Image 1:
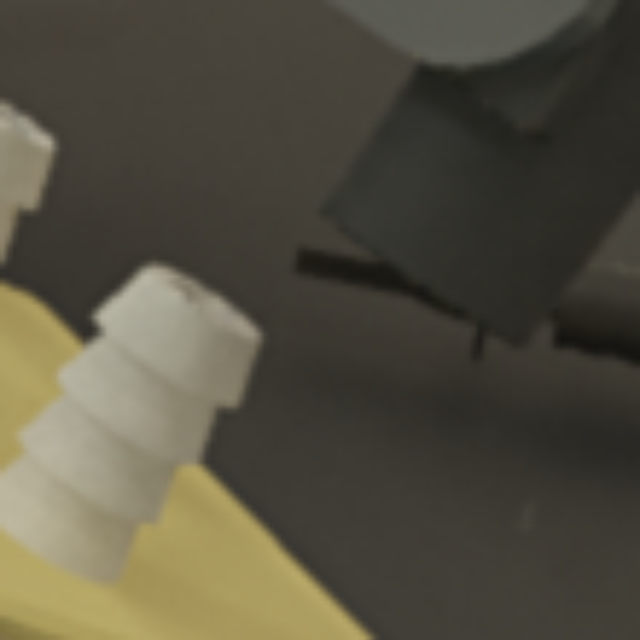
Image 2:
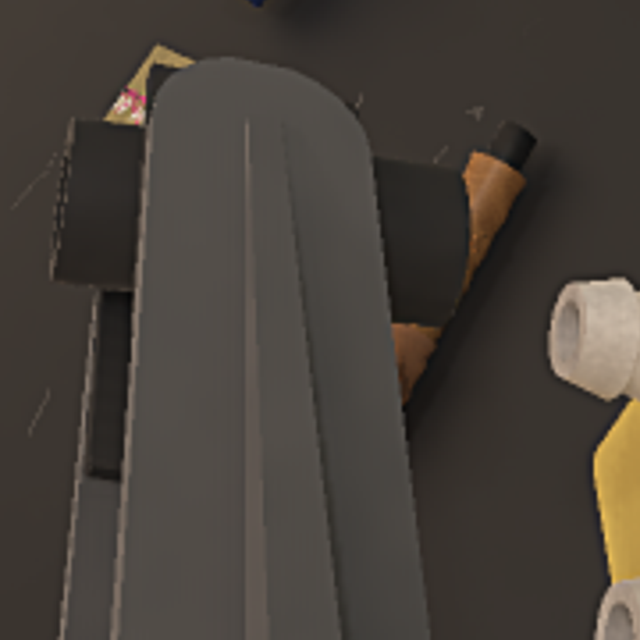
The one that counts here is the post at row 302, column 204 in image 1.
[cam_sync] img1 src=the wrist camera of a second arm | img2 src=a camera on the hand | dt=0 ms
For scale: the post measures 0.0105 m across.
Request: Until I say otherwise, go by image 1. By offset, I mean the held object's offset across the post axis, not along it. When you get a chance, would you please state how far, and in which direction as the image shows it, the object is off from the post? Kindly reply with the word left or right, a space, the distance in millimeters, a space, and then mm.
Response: right 10 mm
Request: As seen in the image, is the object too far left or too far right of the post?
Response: Too far right
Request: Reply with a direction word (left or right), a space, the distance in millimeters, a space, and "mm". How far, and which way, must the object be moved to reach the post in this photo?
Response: left 10 mm
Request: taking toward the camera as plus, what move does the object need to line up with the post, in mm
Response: -5 mm
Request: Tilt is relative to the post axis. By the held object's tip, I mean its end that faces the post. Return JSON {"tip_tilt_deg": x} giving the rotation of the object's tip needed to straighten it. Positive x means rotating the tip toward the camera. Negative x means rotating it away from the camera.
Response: {"tip_tilt_deg": -3.7}
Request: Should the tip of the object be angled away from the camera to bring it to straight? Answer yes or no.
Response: yes
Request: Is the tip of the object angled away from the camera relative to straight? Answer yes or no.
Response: no
